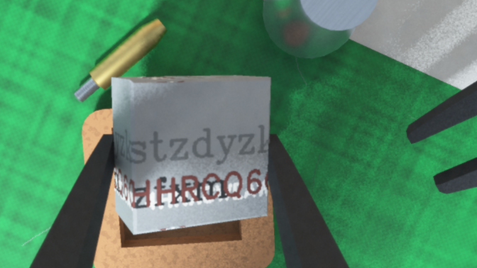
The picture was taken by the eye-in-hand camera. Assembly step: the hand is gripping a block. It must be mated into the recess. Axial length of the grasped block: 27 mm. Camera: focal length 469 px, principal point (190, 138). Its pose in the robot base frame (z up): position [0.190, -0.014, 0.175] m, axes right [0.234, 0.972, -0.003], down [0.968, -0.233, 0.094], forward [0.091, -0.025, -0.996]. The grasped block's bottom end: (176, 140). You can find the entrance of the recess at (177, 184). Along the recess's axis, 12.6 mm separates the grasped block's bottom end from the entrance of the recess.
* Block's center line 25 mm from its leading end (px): (203, 152)
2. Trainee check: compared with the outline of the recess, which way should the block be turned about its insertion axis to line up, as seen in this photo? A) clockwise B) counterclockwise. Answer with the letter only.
B
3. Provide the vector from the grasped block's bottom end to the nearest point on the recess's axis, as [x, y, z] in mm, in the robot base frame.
[18.1, -4.4, 0.0]
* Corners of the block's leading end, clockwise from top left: (113, 79), (232, 77), (231, 193), (117, 207)
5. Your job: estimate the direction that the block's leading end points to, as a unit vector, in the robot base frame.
[-0.15, -0.35, -0.93]
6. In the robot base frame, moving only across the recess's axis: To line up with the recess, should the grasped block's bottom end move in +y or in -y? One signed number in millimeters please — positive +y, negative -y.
-4.4
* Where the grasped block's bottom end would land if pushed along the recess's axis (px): (177, 137)
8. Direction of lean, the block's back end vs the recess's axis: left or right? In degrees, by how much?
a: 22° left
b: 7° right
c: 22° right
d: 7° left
c
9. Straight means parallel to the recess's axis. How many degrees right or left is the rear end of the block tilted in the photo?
22° right.
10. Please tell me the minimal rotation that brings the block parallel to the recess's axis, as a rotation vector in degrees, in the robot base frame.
[20, -9, 0]
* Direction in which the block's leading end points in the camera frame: [-0.37, -0.15, 0.92]
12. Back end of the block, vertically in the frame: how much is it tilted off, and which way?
4°, down
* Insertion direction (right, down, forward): [0.00, -0.09, 1.00]
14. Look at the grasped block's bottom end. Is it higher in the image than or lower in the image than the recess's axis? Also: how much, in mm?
Higher, 18.7 mm
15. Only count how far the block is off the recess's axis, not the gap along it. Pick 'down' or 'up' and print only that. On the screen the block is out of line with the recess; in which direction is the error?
up
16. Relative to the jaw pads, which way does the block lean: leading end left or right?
Left
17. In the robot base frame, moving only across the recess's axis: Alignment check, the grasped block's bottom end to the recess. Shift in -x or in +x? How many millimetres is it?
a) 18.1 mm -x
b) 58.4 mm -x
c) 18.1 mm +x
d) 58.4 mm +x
c
